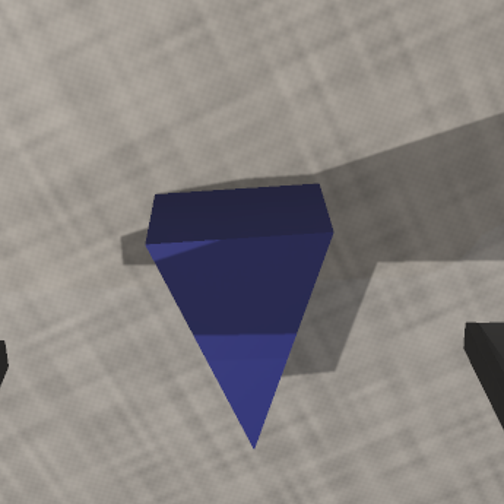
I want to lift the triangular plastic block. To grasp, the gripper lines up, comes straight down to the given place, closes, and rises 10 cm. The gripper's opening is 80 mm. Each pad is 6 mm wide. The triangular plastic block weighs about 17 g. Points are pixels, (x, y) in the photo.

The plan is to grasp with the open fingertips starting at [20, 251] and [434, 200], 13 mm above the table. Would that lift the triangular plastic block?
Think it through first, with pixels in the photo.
Way in: clear.
The fingers overlap it by 12 mm from their tips.
Width at the pads: 33 mm
Once gripped, the pads press on it about 10° from head-on.
Weight: about 17 g
Center of mass: [243, 283], 14 mm horizontally from the middle of where it's gripped
The pads can hold that.
Answer: Yes
